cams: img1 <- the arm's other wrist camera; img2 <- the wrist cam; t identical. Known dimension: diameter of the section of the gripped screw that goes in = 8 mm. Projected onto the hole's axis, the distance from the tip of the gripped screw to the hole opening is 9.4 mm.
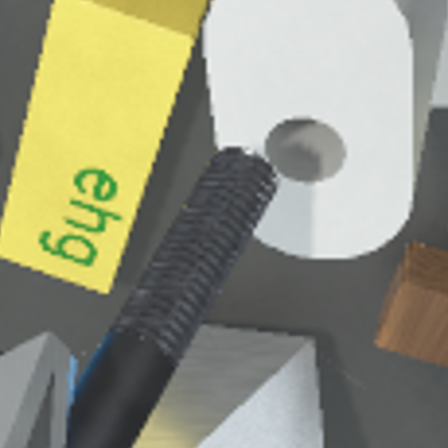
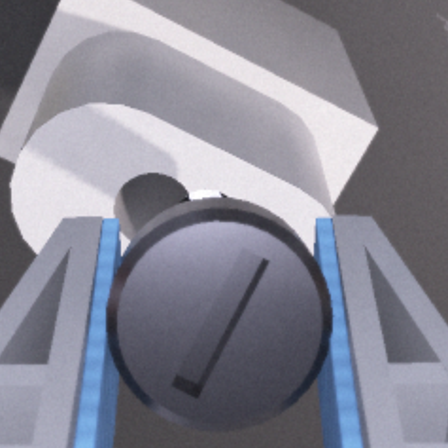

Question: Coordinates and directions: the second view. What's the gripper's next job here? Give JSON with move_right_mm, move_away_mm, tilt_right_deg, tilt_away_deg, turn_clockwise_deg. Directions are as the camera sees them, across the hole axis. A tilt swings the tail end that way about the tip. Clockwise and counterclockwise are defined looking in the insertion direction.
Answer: {"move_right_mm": -5.9, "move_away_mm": 2.2, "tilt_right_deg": 0, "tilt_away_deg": 14, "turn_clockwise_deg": 0}
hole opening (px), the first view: (305, 151)
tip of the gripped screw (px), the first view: (245, 172)
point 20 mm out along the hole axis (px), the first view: (272, 273)
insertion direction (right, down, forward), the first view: [0.26, -0.76, 0.60]
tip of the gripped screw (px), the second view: (207, 225)
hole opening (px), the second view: (153, 210)
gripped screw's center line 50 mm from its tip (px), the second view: (219, 318)
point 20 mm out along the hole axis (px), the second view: (147, 283)
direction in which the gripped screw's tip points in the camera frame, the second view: [-0.03, -0.18, 0.98]
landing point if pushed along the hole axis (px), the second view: (206, 194)
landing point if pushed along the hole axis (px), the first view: (262, 117)
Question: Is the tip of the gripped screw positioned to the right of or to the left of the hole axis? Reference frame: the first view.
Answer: left
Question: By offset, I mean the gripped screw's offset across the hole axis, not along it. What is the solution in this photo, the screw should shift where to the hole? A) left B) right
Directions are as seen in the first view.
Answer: B
